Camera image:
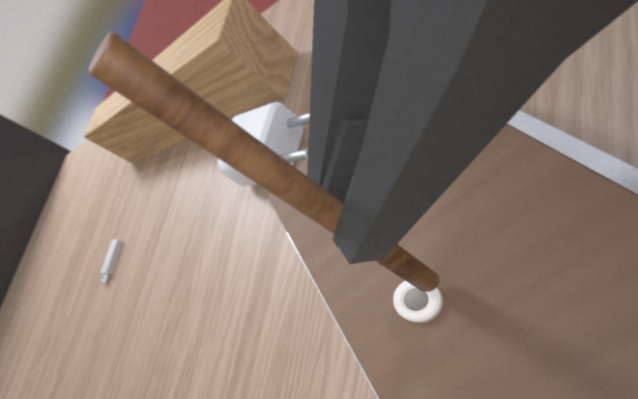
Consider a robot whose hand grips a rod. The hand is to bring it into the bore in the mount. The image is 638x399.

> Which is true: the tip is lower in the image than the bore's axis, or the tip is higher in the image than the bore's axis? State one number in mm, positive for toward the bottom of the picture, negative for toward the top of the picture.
-1.8

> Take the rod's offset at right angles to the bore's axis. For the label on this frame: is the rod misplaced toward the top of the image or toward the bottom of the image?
Top

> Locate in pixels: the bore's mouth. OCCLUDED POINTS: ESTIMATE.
(414, 298)

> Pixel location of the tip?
(427, 281)

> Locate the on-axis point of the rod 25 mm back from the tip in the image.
(350, 227)

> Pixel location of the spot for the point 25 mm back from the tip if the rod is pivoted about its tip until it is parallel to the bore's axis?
(350, 227)
